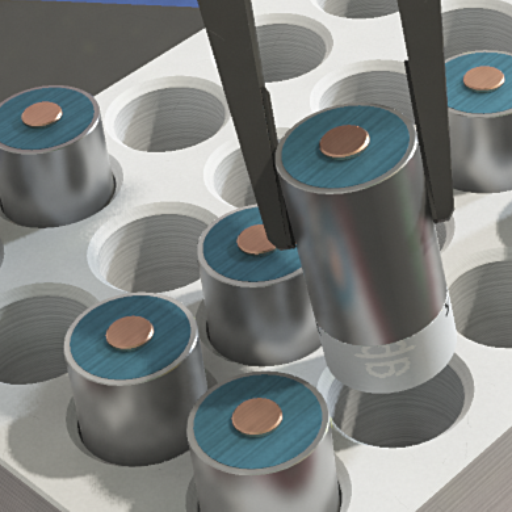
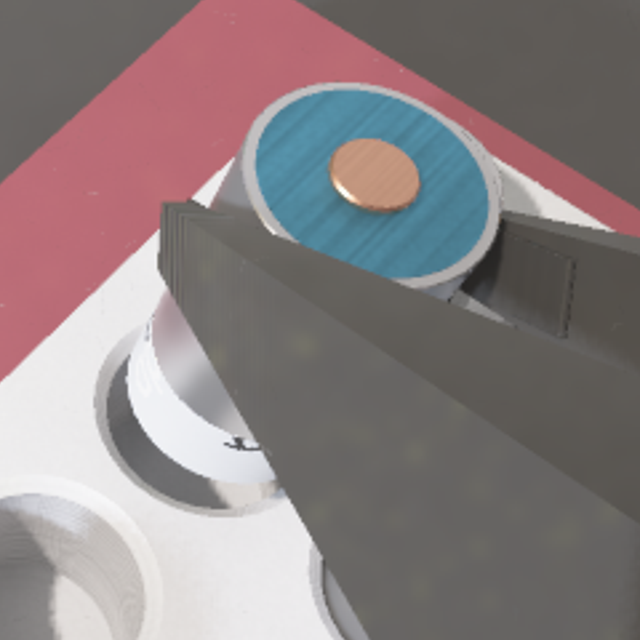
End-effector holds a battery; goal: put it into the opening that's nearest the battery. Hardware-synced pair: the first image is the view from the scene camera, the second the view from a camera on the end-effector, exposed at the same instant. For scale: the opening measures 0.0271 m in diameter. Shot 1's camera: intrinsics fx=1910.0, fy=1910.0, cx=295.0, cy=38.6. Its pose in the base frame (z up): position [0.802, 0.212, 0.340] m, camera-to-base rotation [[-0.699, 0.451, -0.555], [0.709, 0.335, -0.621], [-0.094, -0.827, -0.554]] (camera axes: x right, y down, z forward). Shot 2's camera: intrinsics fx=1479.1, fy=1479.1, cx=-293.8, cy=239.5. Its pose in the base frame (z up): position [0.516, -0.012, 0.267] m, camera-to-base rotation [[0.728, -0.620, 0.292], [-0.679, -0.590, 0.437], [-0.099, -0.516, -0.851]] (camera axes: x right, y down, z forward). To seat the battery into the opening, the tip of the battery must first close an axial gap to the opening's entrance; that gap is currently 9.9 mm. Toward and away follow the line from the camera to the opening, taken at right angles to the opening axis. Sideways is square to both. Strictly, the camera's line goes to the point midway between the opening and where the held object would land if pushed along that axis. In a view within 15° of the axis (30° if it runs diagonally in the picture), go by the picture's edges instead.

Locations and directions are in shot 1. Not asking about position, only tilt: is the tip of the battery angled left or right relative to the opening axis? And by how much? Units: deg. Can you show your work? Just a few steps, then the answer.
Tip at (390, 345)
50 mm back along its center line: (345, 145)
If it were straight, that would be at (372, 140)
The difference has a component of 27.5 px left
At about 5.57 px/mm, that's 27.5 / 5.57 = 4.9 mm
Its tail end leans asin(4.9 / 50) = 6° that way, so its tip points right
Answer: Right, 6°
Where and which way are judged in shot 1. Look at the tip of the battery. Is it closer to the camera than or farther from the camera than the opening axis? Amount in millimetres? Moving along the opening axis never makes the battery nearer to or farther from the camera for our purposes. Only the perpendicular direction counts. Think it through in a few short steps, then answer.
Shot 1: tip at (390, 345), opening at (394, 390)
Shot 2: tip at (226, 392), opening at (209, 410)
Let g be the gap along the axis, d the offset away from shot 1's camera, and s the offset to the right in shot 1
s ≈ 0.0 mm
In shot 1 it looks 8.5 mm out along the axis: 0.72 g + 0.7 d = 8.5
In shot 2 it looks 3.1 mm out along the axis: 0.46 g - 0.77 d - 0.43 s = 3.1
Solving: g = 9.9 mm, d = 1.9 mm
Answer: Farther, 1.9 mm
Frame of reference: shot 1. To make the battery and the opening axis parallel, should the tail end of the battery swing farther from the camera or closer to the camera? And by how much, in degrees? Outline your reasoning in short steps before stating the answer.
If it were straight, the battery would be seen about 47° from end-on
It's seen about 47° from end-on
Its tail end leans 47 - 47 = 0°
Answer: 0°
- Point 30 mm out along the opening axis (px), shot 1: (384, 273)
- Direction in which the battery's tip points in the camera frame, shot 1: [0.19, 0.81, 0.56]
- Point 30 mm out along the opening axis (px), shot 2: (256, 306)
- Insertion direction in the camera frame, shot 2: [0.10, 0.52, 0.85]
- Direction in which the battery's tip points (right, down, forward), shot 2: [0.00, 0.53, 0.85]
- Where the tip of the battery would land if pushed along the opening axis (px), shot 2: (211, 423)
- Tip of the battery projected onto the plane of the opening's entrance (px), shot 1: (394, 383)
